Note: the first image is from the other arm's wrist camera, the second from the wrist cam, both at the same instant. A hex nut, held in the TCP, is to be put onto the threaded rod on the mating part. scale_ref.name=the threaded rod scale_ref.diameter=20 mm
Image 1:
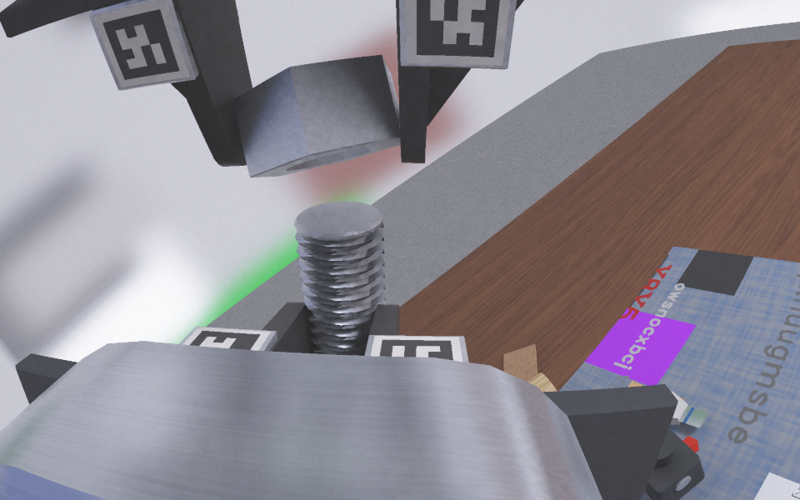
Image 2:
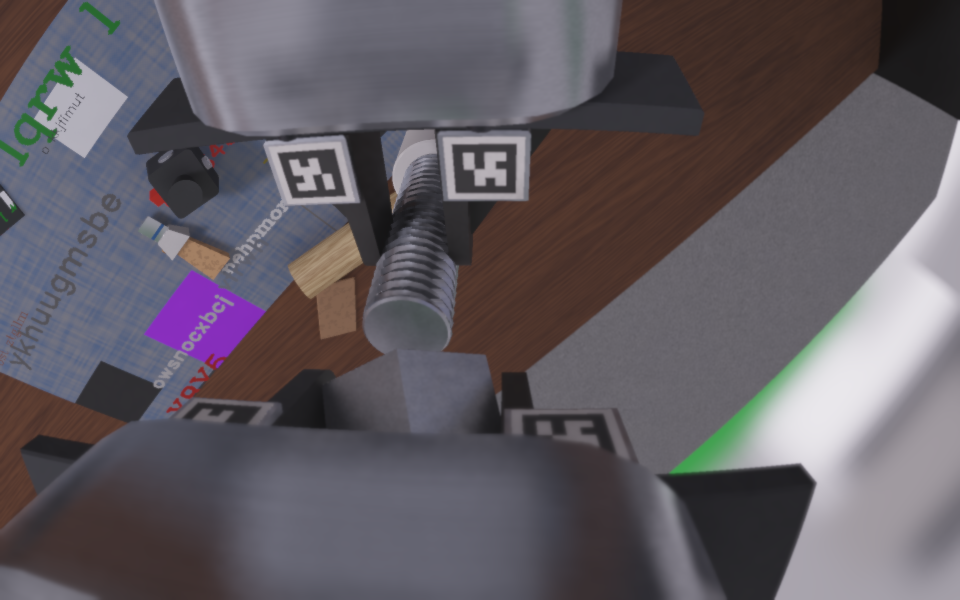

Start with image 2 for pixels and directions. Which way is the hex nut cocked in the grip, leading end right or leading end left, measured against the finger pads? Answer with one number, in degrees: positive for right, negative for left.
-14
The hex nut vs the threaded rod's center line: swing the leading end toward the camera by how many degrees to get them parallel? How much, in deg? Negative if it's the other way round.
-14
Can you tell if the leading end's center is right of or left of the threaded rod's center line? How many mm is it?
Right, 2.5 mm
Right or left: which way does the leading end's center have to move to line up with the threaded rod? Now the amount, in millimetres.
Left, 2.5 mm
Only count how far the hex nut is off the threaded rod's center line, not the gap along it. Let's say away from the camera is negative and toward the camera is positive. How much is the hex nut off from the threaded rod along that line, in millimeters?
-4.5 mm
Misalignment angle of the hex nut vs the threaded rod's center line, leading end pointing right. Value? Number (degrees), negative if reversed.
-17
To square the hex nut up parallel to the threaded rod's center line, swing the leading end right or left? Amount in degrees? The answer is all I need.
Right, 17 deg
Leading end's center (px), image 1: (332, 158)
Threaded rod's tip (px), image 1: (338, 216)
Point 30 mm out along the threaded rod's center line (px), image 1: (331, 74)
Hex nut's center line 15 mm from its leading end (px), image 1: (317, 93)
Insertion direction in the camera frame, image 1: [0.00, 0.89, 0.46]
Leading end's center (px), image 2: (408, 388)
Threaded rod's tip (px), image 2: (405, 331)
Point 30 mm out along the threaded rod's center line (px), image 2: (385, 450)
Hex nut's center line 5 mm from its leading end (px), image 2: (412, 410)
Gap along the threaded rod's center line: 11.4 mm
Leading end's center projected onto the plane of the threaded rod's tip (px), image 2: (414, 348)
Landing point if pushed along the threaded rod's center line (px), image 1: (335, 207)
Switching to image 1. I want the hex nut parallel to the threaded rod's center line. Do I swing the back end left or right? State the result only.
Right
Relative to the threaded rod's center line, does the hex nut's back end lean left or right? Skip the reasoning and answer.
Left
